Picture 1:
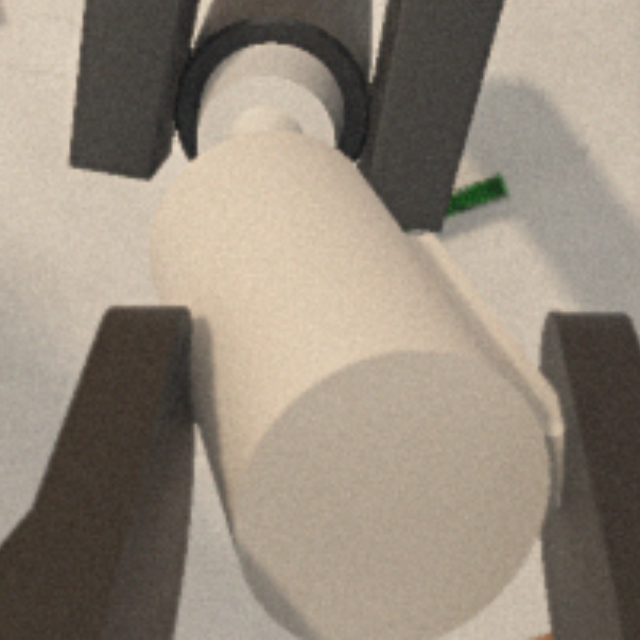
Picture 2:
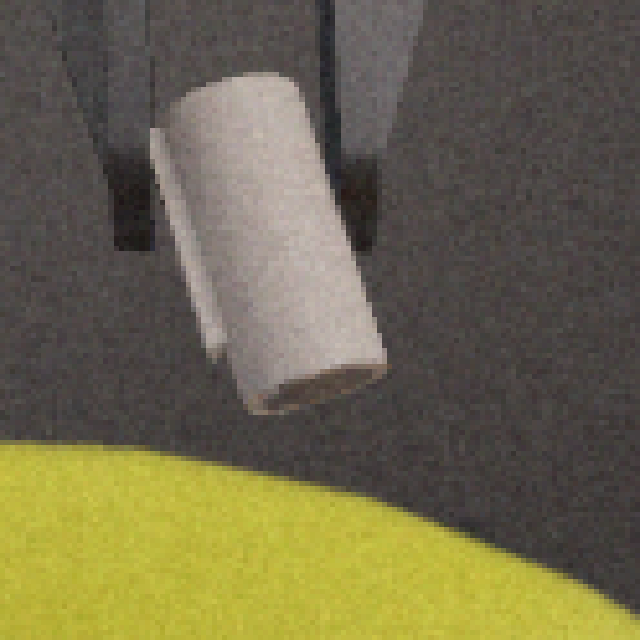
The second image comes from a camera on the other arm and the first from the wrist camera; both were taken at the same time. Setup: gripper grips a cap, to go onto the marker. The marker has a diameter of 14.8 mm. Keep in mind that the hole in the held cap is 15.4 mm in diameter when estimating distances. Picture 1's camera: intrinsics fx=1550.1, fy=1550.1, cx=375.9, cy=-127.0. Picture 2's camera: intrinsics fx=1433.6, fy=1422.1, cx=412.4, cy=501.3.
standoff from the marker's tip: 15 mm
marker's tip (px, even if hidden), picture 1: (261,164)
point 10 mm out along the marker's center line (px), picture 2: (330,428)
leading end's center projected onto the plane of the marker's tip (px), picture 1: (276,174)
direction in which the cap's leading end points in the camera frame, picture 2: [0.30, 0.95, -0.10]
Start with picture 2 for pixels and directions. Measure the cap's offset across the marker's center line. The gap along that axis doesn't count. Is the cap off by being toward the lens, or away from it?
Away from the lens, 1 mm.
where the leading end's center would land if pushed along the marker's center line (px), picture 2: (322,507)
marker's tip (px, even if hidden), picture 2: (333,505)
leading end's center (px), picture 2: (317,389)
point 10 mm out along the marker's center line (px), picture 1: (253,204)
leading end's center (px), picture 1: (264,240)
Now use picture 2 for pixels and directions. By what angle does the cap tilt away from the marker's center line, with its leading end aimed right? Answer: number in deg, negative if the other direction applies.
15
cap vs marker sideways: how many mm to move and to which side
1 mm, right
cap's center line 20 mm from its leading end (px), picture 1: (320,352)
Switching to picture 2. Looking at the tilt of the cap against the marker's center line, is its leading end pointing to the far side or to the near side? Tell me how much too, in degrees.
1° to the far side
